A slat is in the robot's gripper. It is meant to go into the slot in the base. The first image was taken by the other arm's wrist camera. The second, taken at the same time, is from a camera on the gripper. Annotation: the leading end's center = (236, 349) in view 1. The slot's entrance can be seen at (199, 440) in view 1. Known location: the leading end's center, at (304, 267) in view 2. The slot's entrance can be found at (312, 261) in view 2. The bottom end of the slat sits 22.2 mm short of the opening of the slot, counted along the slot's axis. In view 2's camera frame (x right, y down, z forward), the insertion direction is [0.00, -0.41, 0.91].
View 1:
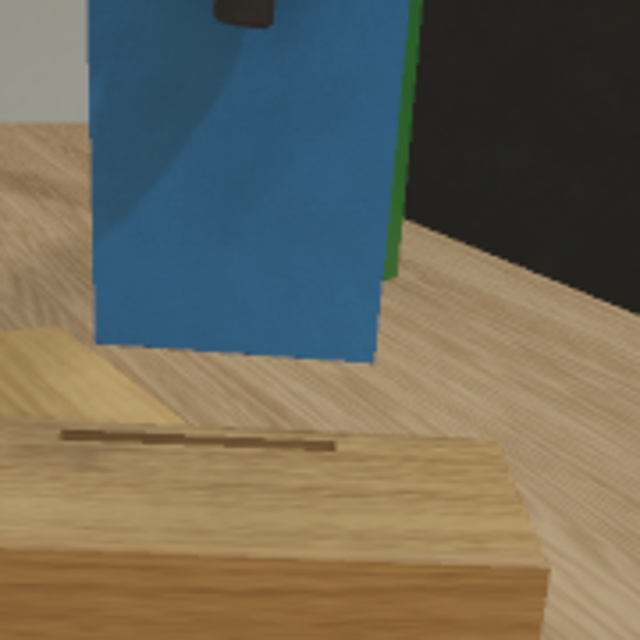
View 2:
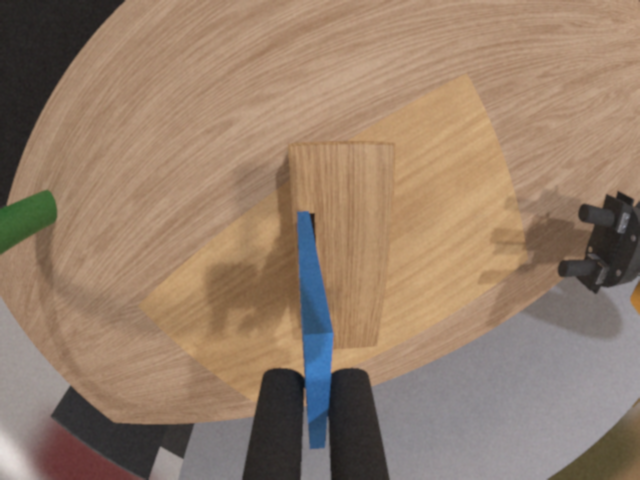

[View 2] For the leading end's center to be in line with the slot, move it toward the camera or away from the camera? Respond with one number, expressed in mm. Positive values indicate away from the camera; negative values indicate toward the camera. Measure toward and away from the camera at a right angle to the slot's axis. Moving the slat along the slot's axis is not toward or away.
7.7

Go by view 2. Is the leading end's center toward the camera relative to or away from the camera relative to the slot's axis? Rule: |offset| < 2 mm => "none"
toward

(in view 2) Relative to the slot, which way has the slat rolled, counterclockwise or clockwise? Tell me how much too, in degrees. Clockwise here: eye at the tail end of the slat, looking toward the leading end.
clockwise, 2°

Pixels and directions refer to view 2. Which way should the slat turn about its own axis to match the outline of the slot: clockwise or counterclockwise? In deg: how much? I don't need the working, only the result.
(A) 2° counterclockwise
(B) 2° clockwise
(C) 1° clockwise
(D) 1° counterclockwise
A

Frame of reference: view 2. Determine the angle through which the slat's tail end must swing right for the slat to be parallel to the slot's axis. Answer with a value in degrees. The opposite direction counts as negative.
-4

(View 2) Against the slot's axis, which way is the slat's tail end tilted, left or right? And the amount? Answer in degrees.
right, 4°
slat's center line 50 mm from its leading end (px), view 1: (244, 136)
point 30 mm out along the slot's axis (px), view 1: (201, 320)
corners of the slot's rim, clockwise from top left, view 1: (62, 429), (335, 441), (336, 452), (56, 439)
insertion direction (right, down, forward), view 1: [-0.07, 0.93, 0.36]
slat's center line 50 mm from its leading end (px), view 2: (309, 329)
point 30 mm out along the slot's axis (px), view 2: (311, 287)
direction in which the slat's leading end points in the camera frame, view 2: [-0.08, -0.40, 0.91]
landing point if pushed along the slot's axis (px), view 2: (305, 250)
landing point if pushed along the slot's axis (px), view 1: (233, 435)
